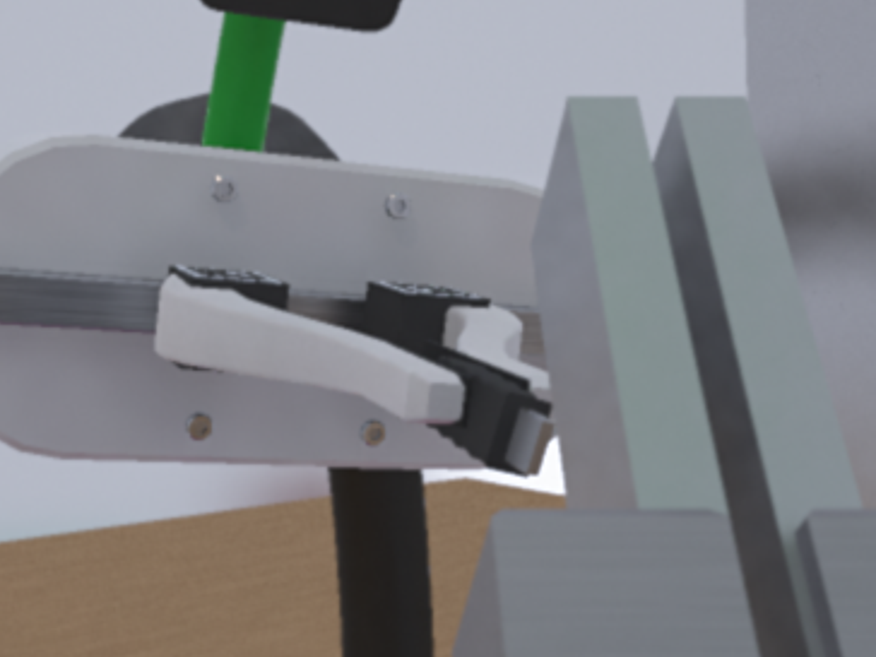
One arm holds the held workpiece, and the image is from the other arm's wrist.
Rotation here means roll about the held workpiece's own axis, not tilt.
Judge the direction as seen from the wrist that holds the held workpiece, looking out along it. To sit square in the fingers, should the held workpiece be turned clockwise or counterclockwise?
clockwise
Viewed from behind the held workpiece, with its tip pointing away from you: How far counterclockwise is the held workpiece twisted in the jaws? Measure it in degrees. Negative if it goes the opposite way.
10
